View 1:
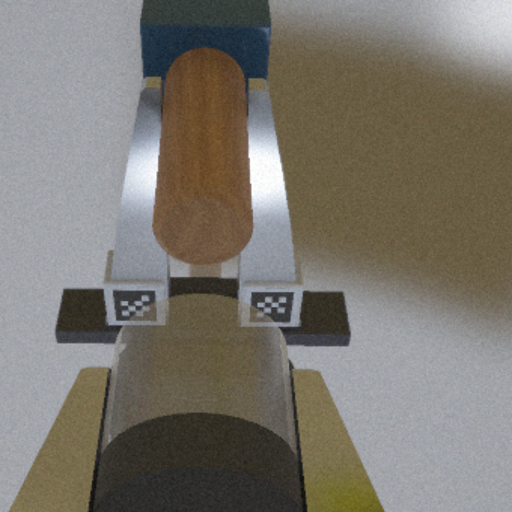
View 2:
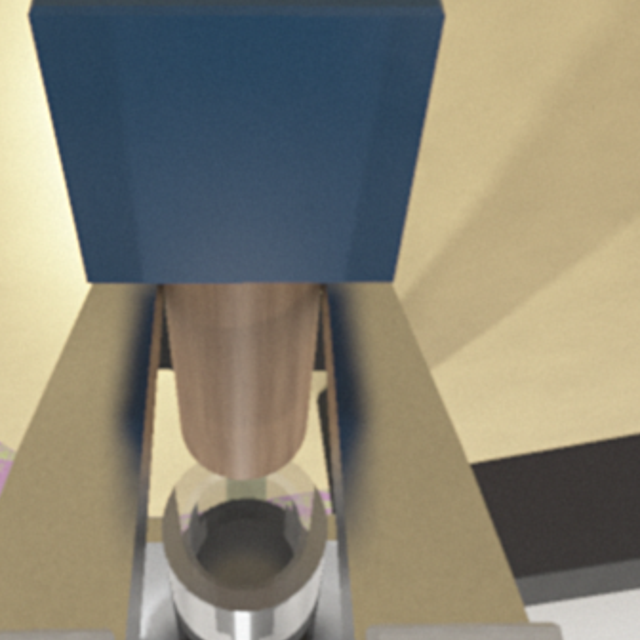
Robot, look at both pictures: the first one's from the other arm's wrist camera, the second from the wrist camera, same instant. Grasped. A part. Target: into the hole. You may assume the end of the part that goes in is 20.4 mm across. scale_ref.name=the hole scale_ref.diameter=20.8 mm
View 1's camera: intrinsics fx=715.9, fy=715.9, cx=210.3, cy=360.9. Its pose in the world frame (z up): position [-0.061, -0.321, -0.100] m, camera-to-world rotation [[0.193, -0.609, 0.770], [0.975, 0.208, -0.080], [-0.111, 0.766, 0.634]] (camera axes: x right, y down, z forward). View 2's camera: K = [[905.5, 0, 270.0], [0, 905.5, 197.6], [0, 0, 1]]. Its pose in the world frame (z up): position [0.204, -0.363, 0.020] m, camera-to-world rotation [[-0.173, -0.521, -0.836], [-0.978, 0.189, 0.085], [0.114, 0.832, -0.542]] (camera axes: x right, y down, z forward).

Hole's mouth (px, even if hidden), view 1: [201, 357]
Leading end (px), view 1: [202, 232]
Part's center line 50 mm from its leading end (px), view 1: [204, 103]
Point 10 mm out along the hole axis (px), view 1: [201, 318]
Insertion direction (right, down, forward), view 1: [0.00, 0.74, -0.68]
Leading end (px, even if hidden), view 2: [244, 424]
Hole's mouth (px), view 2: [244, 524]
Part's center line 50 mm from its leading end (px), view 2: [242, 222]
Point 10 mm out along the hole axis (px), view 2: [244, 502]
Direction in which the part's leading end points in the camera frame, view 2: [-0.02, 0.67, 0.74]
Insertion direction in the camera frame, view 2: [-0.02, 0.66, 0.75]
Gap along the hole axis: 29.8 mm
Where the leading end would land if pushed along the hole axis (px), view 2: [245, 500]
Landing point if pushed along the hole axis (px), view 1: [200, 339]

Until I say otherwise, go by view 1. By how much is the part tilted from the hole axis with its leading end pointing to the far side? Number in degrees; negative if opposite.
1

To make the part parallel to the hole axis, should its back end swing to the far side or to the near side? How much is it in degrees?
Far side, 1 degree

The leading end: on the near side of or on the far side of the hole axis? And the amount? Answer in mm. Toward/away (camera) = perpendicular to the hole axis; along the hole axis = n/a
Near side, 4.6 mm

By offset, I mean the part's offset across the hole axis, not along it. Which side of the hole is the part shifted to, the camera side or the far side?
The camera side, 4.6 mm.

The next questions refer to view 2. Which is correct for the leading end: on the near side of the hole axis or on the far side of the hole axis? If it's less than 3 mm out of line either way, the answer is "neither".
Far side

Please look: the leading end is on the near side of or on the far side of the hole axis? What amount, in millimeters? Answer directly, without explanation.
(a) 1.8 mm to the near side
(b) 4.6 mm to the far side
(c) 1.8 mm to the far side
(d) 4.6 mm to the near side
b
